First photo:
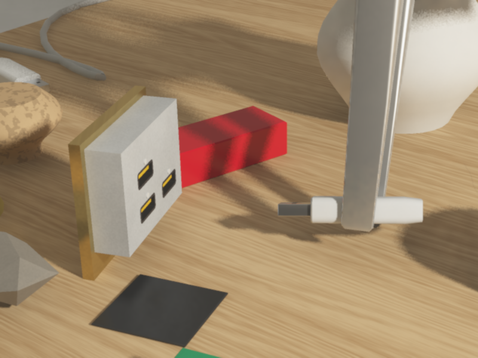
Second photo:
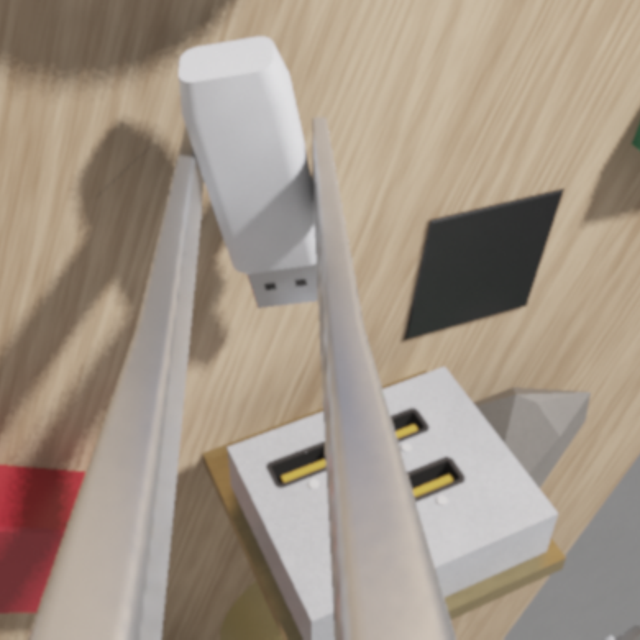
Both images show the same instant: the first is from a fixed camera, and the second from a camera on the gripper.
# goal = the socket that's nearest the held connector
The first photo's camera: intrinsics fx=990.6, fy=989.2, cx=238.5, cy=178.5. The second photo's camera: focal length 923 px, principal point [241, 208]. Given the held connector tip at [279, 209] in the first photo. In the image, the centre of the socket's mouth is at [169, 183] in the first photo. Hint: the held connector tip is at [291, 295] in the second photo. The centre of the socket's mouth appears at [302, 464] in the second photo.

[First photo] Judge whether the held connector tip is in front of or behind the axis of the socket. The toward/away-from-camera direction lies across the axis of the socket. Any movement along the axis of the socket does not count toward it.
behind

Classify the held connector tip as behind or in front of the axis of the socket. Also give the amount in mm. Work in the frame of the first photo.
2.1 mm behind

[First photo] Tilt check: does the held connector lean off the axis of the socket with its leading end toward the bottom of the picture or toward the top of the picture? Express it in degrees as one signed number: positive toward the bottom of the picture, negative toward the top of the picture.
+6

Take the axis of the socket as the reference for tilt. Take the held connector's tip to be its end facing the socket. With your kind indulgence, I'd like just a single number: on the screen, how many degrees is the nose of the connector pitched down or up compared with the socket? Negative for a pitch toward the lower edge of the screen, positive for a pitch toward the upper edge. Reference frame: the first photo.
-6°

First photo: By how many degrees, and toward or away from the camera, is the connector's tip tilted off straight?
9 degrees, toward the camera.

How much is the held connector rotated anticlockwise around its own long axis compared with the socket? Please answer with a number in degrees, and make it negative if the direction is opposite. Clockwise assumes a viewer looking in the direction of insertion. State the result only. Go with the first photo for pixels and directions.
-24

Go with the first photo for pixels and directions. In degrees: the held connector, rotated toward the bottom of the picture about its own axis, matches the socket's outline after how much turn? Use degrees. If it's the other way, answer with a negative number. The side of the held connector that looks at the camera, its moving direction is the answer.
+24

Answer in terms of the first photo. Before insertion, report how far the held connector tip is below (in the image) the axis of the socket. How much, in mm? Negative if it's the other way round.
+4.6

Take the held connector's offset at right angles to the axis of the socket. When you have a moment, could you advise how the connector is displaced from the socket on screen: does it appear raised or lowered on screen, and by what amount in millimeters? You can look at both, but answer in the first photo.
Lowered, 4.6 mm
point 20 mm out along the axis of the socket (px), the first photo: [219, 189]
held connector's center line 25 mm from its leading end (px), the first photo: [347, 209]
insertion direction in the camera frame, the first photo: [-0.95, -0.11, 0.28]
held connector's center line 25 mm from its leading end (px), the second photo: [263, 195]
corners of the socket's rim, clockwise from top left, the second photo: [270, 466], [324, 445], [335, 463], [279, 484]
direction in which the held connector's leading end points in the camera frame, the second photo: [0.21, 0.69, 0.69]
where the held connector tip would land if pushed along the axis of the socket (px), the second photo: [293, 444]
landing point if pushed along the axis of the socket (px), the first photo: [169, 195]
